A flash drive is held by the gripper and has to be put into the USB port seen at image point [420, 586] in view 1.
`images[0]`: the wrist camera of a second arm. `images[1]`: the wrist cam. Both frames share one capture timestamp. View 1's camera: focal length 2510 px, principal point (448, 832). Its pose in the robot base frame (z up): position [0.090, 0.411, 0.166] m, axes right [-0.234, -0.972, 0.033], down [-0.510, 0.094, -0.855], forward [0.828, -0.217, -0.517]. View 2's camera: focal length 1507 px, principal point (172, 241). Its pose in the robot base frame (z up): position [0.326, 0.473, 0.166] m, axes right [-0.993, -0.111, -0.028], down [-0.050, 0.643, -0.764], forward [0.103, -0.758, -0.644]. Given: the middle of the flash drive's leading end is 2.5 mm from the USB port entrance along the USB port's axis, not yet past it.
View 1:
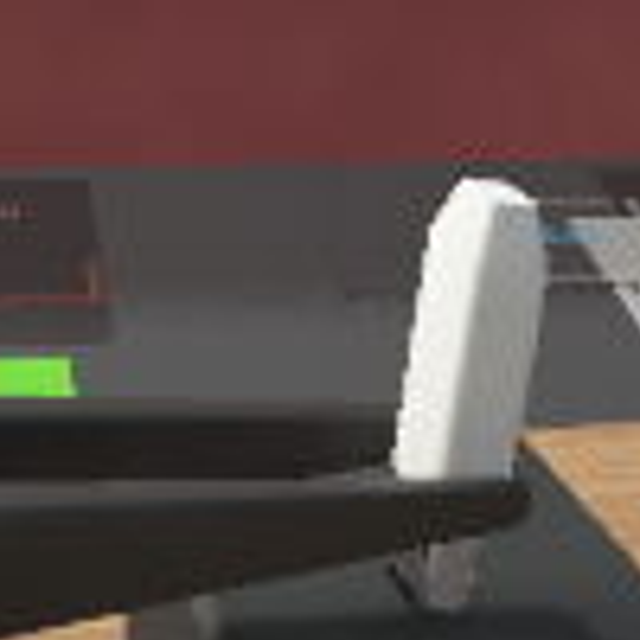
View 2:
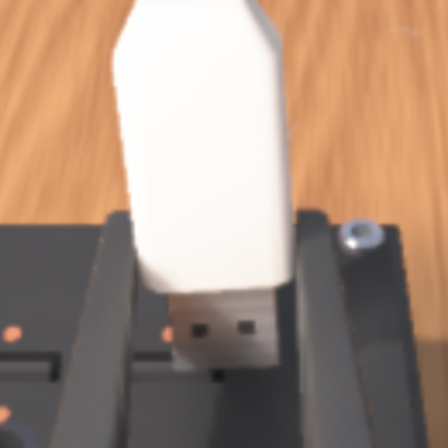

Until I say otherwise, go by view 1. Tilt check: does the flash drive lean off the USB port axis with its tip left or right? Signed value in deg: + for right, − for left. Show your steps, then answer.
Tip at (429, 592)
30 mm back along its center line: (475, 329)
If it were straight, that would be at (438, 335)
The difference has a component of 36.9 px right
At about 9.4 px/mm, that's 36.9 / 9.4 = 3.9 mm
Its rear end leans asin(3.9 / 30) = 7° that way, so its tip points left
Final answer: -7
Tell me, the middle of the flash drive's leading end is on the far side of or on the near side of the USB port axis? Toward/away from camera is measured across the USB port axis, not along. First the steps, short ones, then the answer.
View 1: tip at (429, 592), USB port at (420, 586)
View 2: tip at (227, 358), USB port at (170, 367)
Let g be the gap along the axis, d the offset away from view 1's camera, and s the offset to the right in view 1
s ≈ 1.0 mm
In view 1 it looks -0.6 mm out along the axis: 0.9 g + 0.43 d = -0.6
In view 2 it looks 6.6 mm across the axis (right is positive): -0.93 d + 0.38 s = 6.6
Solving: g = 2.5 mm, d = -6.7 mm
Final answer: Near side
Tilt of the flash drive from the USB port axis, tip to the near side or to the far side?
Near side
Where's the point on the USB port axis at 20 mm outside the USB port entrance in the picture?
(426, 422)
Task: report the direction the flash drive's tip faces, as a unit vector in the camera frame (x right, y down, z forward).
[-0.16, 0.90, 0.40]
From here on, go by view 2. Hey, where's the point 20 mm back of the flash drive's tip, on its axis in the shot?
(213, 208)
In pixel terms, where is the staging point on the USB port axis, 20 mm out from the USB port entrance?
(164, 236)
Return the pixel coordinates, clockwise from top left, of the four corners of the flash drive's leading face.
(176, 350), (279, 344), (280, 367), (175, 373)
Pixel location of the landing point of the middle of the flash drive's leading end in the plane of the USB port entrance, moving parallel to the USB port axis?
(227, 374)
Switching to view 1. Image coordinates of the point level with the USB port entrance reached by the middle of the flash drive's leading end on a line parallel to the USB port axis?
(429, 613)
